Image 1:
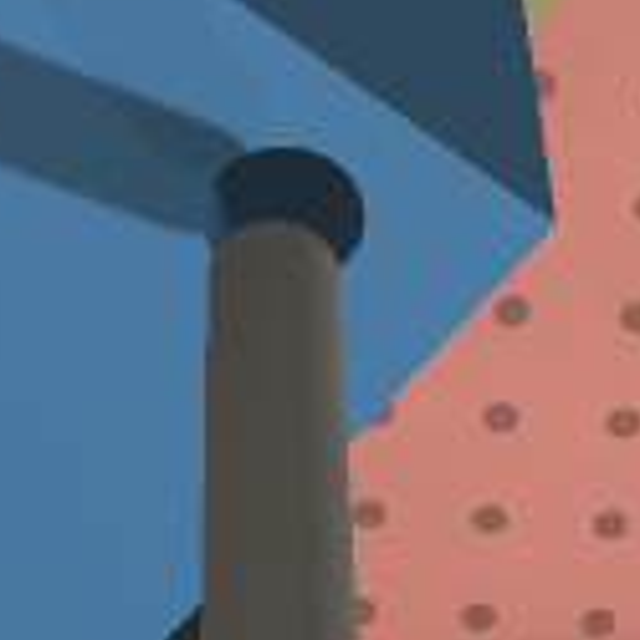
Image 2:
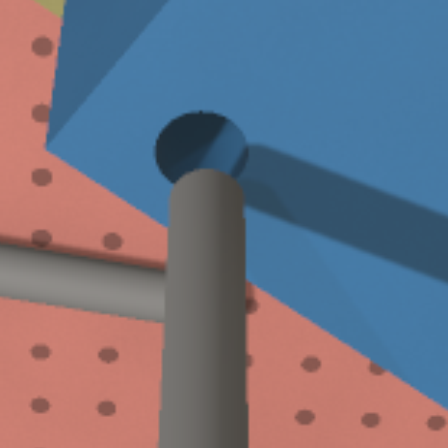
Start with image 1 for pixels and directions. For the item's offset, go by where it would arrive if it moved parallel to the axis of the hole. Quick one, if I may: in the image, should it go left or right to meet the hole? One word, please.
right

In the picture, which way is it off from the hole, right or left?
left

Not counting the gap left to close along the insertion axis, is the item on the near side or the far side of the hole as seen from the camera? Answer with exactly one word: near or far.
near
